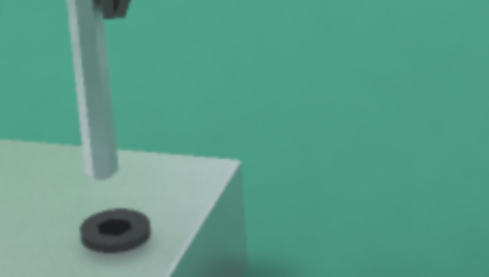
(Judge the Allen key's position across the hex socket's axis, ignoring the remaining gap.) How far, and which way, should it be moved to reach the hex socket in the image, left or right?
1 mm right

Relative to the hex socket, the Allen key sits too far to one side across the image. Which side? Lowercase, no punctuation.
left

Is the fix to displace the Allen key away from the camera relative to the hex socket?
Yes
